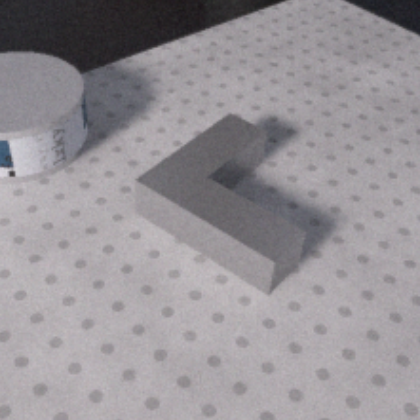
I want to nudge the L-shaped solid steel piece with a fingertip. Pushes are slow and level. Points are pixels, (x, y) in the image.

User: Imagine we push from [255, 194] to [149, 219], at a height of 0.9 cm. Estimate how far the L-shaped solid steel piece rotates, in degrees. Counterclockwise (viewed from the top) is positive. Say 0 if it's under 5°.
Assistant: -22
